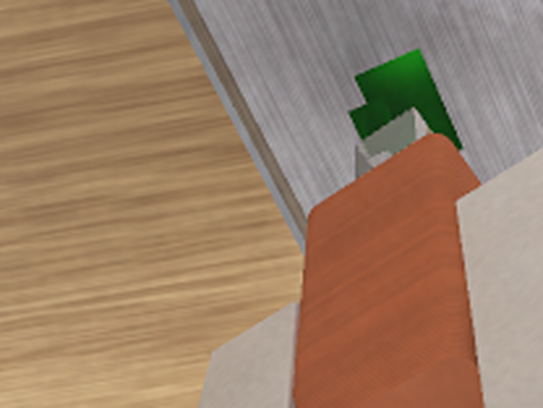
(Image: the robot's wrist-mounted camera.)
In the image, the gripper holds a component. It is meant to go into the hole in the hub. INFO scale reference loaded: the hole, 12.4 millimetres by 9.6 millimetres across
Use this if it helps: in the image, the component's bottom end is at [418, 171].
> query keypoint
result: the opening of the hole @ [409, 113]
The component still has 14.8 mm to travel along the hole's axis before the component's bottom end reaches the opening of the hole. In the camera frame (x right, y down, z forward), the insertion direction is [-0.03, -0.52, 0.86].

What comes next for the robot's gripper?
Twist the component 11° clockwise, as seen from its rear end. Then slide it straight in.
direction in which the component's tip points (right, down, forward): [0.00, -0.50, 0.86]
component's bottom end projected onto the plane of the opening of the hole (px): [409, 112]
